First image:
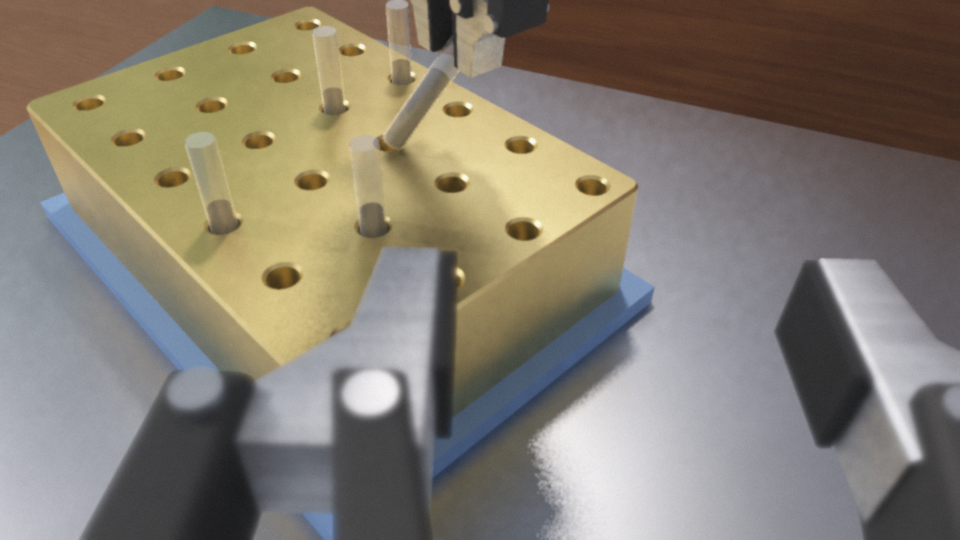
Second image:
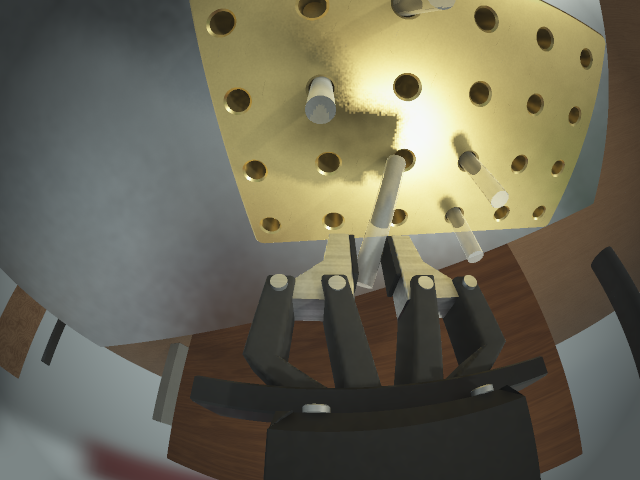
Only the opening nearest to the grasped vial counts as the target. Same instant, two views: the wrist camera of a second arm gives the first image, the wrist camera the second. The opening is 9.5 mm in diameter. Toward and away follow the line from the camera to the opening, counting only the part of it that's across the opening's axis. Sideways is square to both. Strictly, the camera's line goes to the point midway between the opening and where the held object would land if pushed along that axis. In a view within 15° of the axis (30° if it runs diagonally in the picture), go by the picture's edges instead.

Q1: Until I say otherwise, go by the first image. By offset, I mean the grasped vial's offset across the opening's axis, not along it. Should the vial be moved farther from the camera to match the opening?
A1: Yes
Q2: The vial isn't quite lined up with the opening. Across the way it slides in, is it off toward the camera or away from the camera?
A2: toward
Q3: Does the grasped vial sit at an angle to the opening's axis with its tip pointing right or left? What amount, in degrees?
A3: left, 34 degrees
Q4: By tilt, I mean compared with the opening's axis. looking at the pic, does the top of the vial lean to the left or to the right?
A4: right
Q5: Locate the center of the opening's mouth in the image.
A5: (389, 142)
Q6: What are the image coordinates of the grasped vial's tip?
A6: (392, 142)
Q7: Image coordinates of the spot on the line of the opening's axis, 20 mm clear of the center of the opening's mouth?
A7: (385, 89)
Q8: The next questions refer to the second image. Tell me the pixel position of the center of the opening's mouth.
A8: (403, 160)
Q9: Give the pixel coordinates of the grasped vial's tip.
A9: (396, 160)
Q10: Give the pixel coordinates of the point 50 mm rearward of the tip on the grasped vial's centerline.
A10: (363, 277)
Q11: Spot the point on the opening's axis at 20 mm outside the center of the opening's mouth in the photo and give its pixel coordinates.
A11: (416, 186)
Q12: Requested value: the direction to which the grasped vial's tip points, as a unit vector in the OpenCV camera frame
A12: [0.34, -0.90, 0.27]
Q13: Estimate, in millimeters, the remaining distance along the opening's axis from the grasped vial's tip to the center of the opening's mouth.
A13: 2.2 mm
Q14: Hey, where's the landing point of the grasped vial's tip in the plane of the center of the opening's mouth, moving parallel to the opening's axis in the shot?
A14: (395, 158)
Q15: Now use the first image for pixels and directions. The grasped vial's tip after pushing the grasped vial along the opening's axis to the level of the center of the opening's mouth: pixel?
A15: (393, 148)
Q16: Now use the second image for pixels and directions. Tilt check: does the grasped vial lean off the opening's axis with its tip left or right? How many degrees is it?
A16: right, 32 degrees
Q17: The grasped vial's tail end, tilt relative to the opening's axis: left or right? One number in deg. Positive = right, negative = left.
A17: -32
